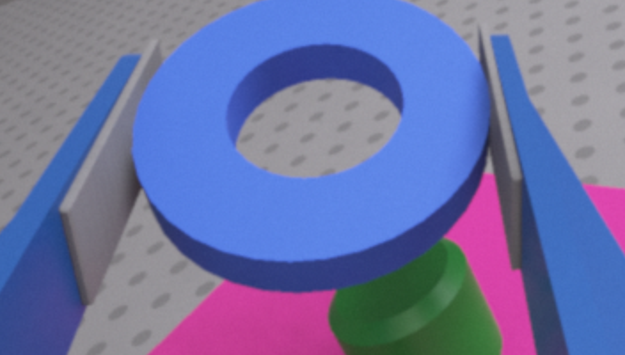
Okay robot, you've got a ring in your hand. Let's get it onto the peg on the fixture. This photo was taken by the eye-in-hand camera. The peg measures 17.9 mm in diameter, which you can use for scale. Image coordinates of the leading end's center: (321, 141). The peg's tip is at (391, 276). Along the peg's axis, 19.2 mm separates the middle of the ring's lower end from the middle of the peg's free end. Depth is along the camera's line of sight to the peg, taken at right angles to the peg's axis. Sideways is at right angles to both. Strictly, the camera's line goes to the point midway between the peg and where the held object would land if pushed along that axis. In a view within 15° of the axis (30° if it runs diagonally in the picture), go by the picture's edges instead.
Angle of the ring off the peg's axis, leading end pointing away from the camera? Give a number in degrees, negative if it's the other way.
+27

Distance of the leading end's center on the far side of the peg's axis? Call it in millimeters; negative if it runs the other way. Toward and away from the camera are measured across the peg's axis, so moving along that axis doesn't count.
+1.7

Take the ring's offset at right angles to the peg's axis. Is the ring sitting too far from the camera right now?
Yes

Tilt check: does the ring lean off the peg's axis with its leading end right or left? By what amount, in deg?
left, 11°

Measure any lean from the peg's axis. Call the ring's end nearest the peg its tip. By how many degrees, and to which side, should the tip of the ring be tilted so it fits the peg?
11° to the right

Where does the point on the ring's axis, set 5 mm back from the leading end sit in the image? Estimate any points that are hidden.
(317, 112)

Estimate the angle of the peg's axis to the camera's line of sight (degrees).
55°
